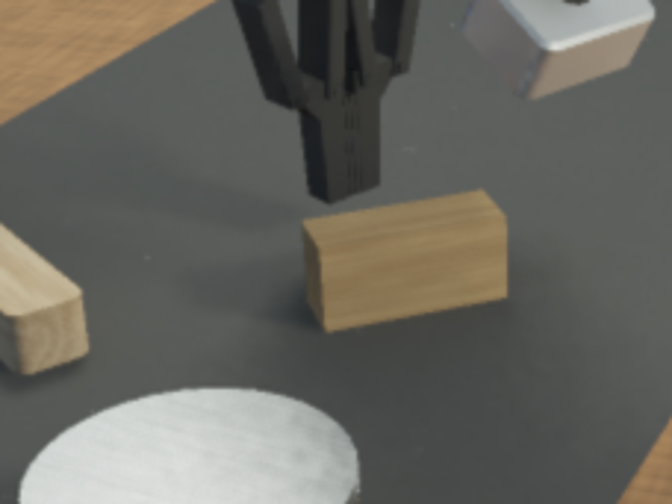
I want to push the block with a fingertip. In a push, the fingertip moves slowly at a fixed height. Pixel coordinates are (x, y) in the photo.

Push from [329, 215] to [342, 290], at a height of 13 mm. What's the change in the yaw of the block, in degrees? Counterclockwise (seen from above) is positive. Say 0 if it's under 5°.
42
